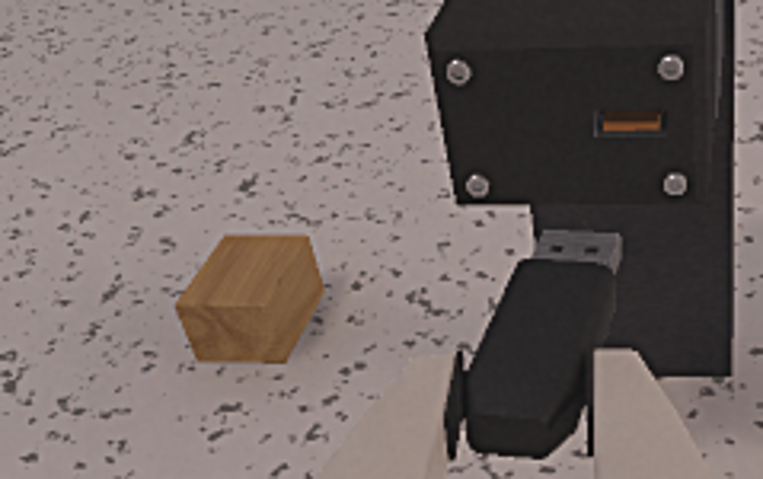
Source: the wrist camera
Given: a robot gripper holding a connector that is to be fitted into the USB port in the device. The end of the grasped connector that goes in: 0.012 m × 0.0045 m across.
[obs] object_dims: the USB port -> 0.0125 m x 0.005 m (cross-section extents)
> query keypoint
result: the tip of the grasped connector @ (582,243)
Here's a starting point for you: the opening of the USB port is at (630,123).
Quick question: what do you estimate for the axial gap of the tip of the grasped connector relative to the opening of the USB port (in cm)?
2.90 cm

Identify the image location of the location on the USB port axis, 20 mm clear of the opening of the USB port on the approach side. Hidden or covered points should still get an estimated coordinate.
(617,182)

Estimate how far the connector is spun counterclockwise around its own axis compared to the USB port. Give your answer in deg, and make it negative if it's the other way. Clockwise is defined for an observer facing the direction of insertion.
-2.1

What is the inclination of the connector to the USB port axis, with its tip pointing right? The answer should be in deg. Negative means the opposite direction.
4.1

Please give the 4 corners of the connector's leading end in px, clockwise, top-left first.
(542,228), (620,233), (621,259), (544,254)

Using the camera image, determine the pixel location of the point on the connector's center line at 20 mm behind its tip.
(554,315)

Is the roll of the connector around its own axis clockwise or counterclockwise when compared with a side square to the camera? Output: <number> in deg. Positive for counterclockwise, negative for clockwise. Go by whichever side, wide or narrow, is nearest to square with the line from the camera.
21.0

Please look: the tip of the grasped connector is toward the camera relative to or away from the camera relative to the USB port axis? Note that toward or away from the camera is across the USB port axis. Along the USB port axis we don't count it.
Away

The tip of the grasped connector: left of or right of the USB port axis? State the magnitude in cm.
Left, 0.33 cm

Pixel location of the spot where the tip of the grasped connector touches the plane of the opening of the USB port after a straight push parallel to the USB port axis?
(603,153)
